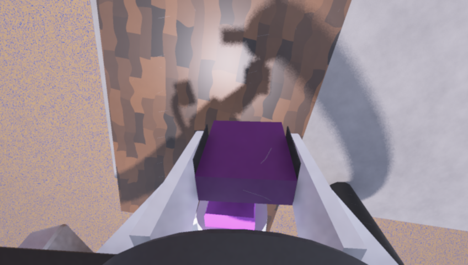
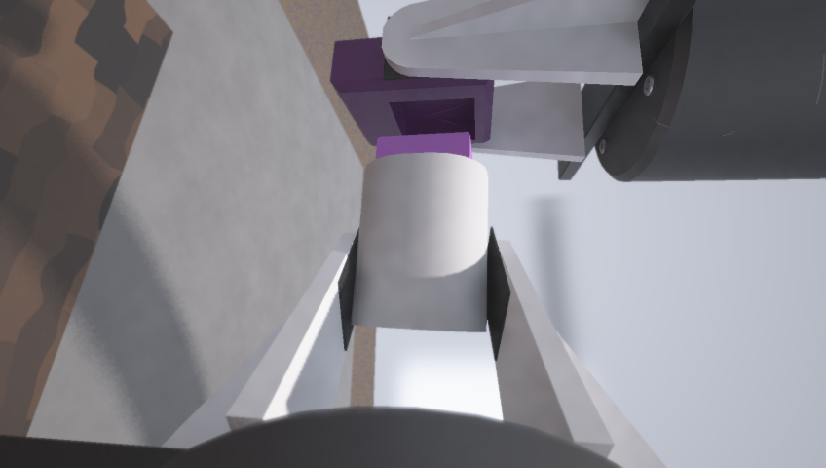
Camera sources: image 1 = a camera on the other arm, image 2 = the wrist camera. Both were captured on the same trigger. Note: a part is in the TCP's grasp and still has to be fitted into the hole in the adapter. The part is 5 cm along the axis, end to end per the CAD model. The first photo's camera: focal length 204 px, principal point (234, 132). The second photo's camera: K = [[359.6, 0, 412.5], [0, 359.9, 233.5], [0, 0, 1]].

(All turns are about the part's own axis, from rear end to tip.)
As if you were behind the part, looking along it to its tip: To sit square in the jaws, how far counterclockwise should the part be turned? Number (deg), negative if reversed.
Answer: -10
